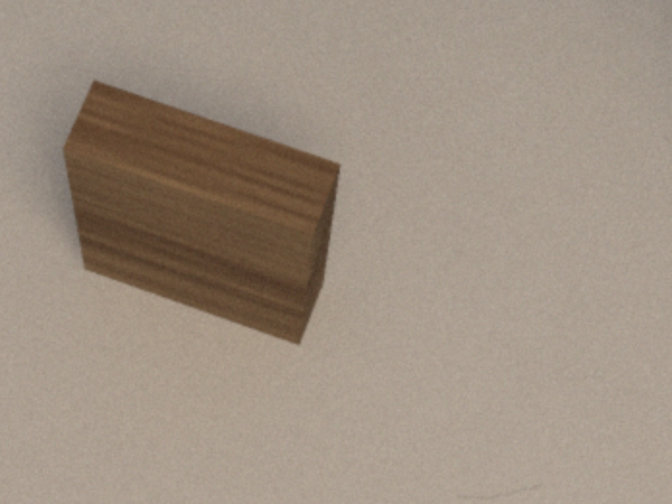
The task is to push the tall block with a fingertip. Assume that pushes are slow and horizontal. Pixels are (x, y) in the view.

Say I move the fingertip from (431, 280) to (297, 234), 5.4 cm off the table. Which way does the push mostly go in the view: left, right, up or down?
left

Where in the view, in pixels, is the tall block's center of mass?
(202, 220)

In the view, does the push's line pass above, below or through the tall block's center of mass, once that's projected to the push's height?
Through it

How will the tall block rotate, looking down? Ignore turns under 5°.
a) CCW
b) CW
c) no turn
c
